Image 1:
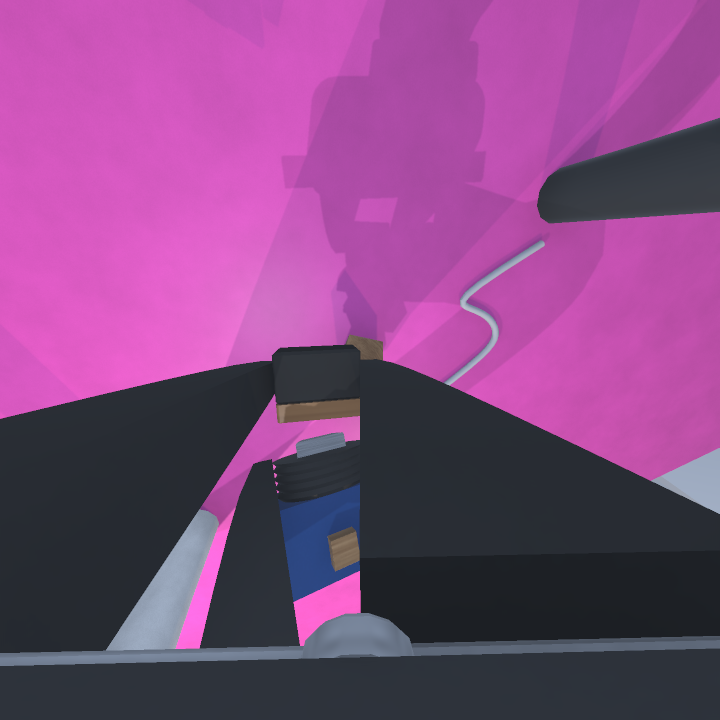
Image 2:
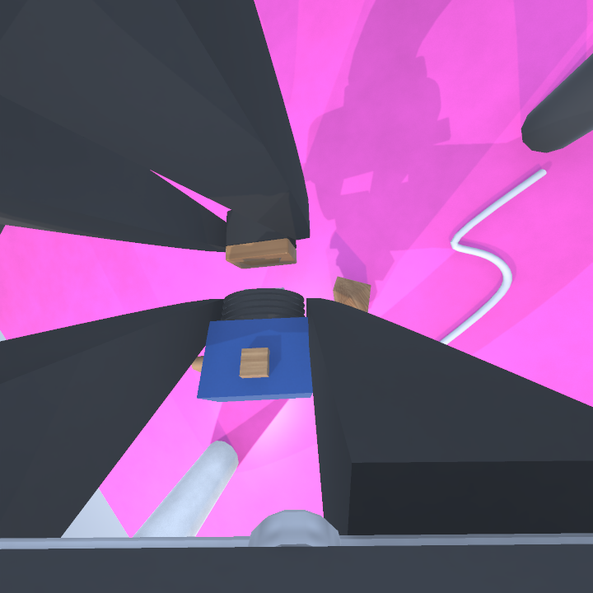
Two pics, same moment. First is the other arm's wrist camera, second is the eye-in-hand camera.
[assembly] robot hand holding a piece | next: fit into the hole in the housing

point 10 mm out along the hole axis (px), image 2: [262, 281]
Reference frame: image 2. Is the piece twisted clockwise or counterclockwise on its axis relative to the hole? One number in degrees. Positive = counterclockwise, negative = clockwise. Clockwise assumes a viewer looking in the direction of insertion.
-14
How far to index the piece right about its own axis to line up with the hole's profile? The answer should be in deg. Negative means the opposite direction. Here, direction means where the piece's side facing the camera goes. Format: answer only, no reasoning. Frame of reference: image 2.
-14
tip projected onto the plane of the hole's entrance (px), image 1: [317, 407]
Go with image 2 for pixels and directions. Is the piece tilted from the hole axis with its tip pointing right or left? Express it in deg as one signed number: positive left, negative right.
-2
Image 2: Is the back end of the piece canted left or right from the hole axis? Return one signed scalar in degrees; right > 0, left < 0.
-2
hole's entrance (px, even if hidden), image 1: [320, 412]
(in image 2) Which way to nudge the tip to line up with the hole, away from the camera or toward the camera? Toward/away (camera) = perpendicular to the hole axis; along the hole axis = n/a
toward
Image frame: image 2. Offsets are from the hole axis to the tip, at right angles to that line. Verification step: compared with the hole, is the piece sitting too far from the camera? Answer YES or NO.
YES
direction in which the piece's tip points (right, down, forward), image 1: [-0.18, -0.97, 0.14]
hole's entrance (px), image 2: [262, 262]
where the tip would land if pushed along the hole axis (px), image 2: [264, 265]
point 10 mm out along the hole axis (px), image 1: [321, 434]
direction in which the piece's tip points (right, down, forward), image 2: [-0.04, -0.87, 0.49]
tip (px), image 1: [318, 436]
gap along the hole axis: 14.0 mm
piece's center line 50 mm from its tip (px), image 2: [260, 394]
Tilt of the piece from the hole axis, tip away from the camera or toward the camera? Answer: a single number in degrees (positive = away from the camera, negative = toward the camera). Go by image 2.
20
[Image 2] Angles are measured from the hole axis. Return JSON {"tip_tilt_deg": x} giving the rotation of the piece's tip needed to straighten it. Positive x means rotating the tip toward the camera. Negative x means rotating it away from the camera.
{"tip_tilt_deg": 20}
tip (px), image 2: [264, 291]
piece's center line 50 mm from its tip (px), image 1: [337, 557]
